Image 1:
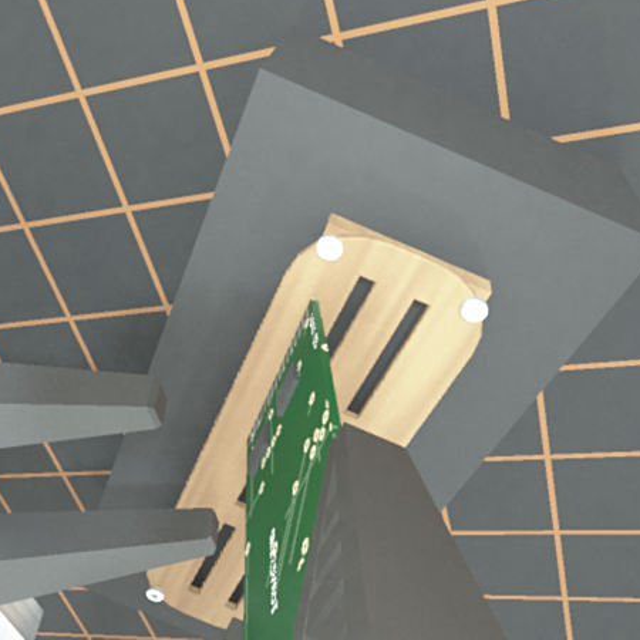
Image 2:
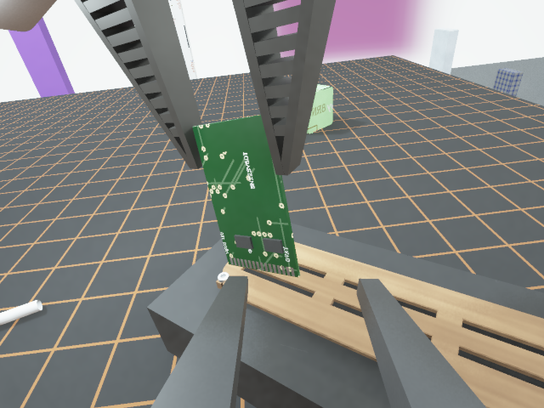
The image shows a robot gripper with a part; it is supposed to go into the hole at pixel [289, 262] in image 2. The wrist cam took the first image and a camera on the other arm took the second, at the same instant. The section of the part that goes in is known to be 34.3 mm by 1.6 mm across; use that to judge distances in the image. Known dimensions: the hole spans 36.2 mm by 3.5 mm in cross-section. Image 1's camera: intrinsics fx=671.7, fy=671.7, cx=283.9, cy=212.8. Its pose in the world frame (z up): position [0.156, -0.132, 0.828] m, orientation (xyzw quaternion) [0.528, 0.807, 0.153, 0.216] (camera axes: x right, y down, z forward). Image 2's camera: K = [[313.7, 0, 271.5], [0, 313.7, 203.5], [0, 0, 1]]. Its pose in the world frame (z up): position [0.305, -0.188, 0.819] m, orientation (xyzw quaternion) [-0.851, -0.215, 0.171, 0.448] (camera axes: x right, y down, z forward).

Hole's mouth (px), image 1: (383,364)
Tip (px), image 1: (281,372)
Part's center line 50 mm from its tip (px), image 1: (295,604)
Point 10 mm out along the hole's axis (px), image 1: (381,397)
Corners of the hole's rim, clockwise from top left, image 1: (414,299), (430,306), (357,420), (342,414)
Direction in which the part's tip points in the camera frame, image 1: [-0.04, -0.36, 0.93]
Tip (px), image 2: (261,269)
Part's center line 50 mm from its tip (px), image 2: (233,145)
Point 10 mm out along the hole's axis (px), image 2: (287,246)
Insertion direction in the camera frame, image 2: [0.10, 0.84, 0.54]
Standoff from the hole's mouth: 14 mm
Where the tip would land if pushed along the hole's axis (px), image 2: (265,294)
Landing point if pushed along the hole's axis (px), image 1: (294,326)
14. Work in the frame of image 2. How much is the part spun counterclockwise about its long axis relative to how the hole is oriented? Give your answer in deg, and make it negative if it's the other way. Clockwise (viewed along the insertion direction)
0
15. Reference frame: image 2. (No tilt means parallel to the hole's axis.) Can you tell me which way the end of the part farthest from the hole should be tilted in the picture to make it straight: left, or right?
Right
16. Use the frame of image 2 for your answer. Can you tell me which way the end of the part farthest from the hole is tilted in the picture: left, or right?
Left
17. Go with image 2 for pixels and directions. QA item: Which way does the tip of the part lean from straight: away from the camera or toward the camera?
The tip leans 14° toward the camera.
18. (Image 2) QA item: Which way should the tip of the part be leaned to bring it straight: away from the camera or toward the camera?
The tip should be leaned 14° away from the camera.
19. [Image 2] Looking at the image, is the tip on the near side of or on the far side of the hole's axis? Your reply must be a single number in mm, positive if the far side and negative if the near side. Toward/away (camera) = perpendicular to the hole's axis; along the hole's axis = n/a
-17
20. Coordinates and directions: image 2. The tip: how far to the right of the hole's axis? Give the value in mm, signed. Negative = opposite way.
-12
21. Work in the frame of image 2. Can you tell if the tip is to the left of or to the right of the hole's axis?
Left
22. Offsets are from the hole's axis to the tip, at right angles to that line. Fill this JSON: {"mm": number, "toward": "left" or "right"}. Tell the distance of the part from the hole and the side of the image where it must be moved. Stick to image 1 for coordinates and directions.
{"mm": 20, "toward": "right"}
